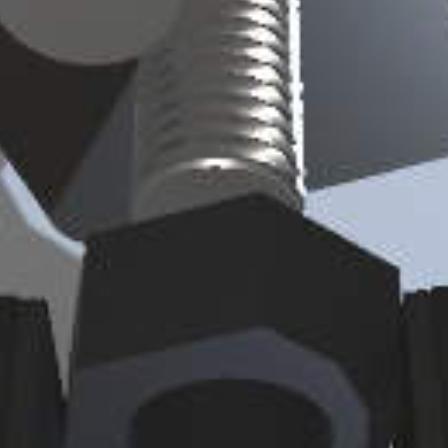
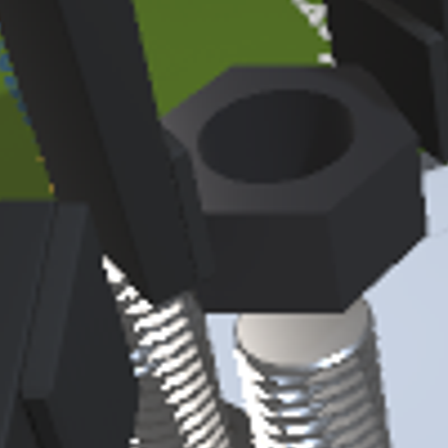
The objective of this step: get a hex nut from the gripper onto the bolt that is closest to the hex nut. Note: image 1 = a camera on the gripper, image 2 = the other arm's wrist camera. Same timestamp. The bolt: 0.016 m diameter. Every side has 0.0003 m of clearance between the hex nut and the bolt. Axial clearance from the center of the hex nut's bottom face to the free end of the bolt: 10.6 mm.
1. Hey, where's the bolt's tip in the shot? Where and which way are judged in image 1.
(217, 222)
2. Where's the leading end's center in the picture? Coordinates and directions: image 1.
(230, 305)
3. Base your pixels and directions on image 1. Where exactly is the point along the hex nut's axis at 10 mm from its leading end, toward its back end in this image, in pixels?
(230, 402)
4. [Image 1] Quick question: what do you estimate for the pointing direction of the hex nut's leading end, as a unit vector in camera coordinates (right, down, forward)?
[-0.02, -0.76, 0.65]
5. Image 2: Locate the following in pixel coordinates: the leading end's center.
(293, 236)
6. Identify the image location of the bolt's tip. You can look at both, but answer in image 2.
(302, 320)
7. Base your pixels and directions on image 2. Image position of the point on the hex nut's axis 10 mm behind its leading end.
(281, 162)
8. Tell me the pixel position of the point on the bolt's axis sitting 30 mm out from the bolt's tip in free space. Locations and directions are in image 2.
(264, 98)
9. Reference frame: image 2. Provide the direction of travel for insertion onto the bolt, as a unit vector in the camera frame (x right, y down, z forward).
[0.06, 0.81, 0.59]
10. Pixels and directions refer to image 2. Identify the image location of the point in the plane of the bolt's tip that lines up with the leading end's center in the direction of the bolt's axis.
(306, 309)
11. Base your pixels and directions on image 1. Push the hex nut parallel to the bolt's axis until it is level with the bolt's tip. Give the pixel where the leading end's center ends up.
(230, 212)
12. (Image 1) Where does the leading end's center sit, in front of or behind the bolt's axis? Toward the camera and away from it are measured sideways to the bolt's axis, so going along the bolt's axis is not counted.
In front
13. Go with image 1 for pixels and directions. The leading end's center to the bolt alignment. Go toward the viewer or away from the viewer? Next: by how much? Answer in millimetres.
1.4 mm away
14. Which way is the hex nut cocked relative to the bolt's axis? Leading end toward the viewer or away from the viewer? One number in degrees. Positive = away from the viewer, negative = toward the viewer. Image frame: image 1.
-1
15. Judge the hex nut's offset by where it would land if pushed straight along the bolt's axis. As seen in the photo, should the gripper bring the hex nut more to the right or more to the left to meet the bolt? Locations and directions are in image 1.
It should bring it more to the left.
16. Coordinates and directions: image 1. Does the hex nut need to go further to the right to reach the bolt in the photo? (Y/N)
N
